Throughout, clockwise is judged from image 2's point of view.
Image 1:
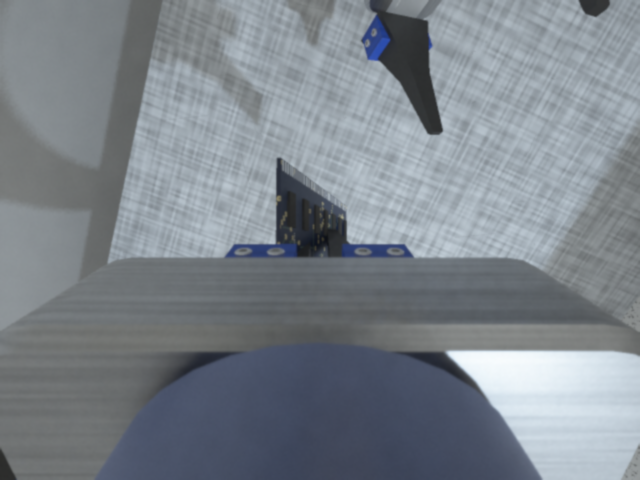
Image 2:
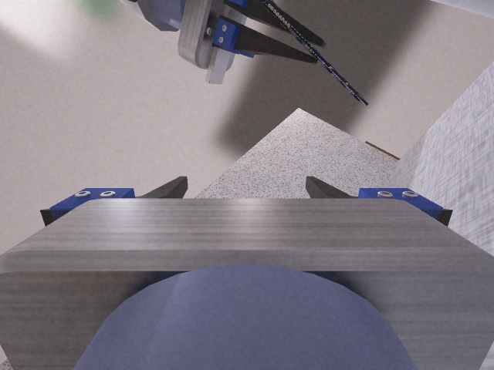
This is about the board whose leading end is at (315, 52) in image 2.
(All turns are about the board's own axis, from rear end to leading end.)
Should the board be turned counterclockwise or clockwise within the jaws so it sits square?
counterclockwise
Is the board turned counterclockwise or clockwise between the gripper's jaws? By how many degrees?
clockwise, 17°
